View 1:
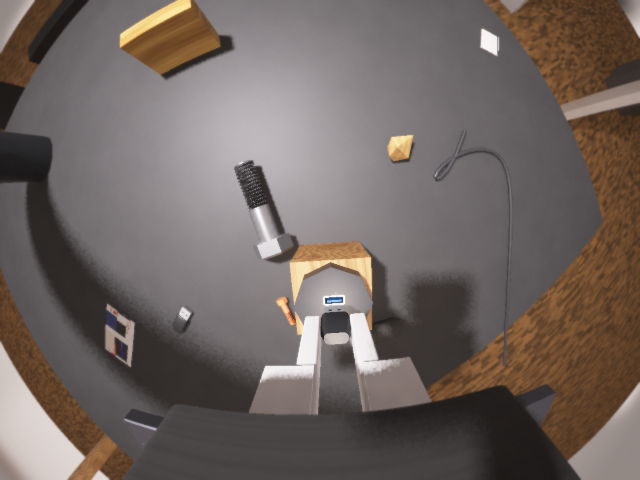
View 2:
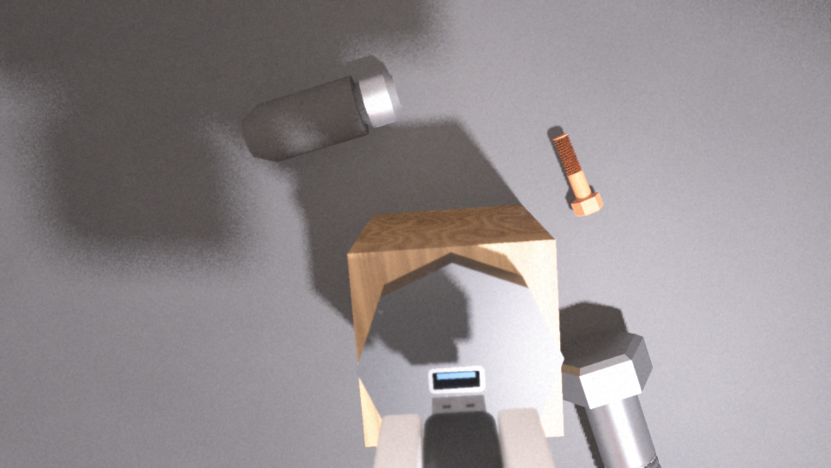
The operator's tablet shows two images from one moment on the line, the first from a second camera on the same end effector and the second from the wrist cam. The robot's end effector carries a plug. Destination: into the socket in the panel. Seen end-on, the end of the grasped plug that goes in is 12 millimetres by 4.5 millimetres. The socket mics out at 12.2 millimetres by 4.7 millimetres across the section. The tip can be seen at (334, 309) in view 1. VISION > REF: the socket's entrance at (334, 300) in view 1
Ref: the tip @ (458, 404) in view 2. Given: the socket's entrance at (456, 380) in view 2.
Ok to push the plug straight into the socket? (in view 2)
Yes. It's lined up and straight, so slide it straight in.
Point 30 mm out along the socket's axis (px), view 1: (335, 320)
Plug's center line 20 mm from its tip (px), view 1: (335, 324)
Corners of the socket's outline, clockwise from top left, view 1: (324, 297), (343, 296), (343, 302), (325, 304)
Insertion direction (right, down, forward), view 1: [0.03, -0.17, 0.98]
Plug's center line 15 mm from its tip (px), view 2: (460, 435)
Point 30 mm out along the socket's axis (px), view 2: (460, 435)
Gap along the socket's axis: 15.1 mm
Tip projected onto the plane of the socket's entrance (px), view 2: (456, 379)
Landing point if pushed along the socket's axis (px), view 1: (334, 300)
